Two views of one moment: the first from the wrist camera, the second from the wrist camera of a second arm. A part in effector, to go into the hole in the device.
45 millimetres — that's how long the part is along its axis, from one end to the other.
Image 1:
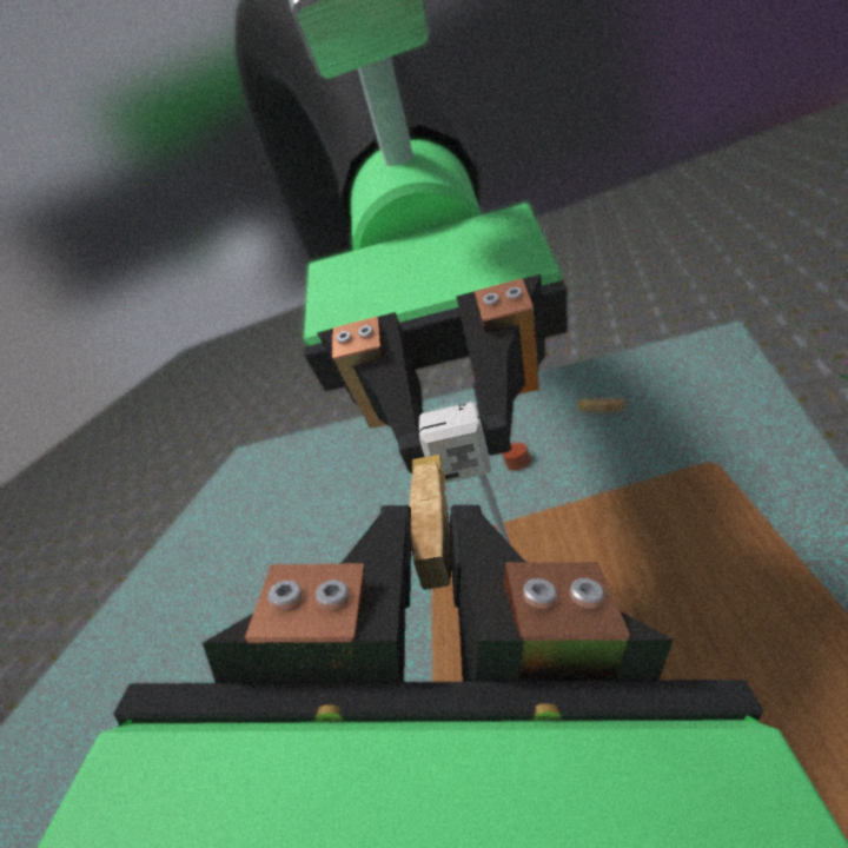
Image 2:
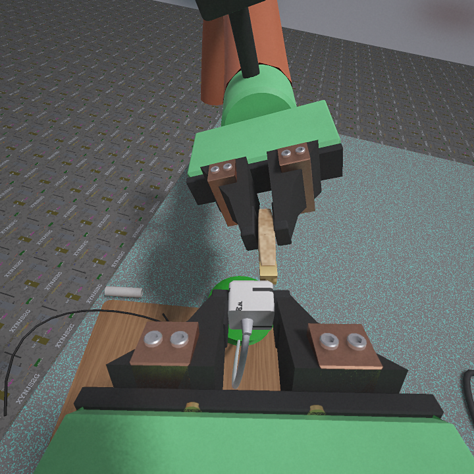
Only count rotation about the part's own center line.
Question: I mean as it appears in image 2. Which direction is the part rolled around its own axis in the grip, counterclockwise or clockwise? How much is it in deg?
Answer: 12.8° clockwise
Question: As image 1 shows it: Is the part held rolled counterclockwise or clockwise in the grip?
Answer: counterclockwise
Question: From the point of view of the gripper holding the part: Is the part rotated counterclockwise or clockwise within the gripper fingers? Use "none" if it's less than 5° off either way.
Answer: counterclockwise
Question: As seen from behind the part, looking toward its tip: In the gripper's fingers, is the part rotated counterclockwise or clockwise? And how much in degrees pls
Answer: 12.8° counterclockwise
